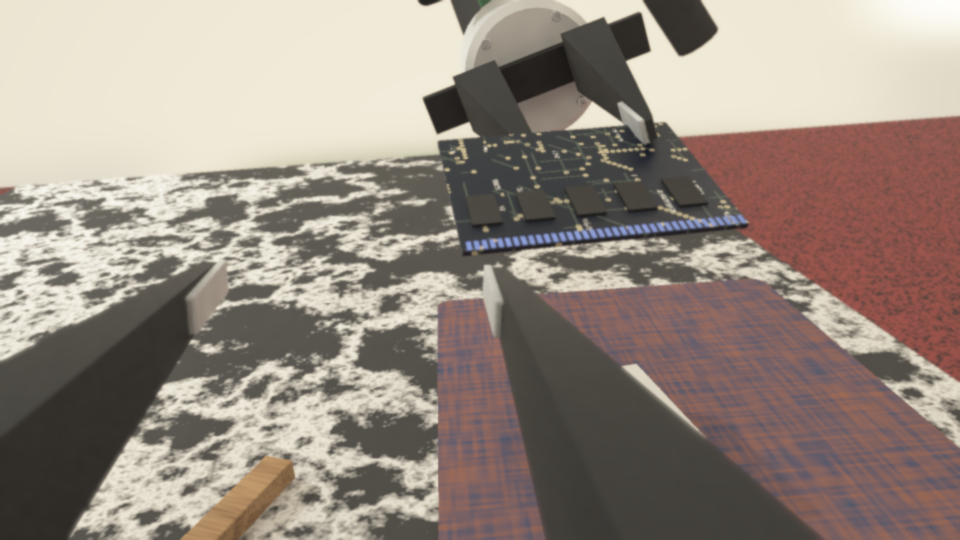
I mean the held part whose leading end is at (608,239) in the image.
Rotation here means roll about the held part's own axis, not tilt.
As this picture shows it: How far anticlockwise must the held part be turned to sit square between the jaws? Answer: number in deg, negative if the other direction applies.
18.2
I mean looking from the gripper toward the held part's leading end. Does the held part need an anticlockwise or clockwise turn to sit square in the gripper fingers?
Clockwise
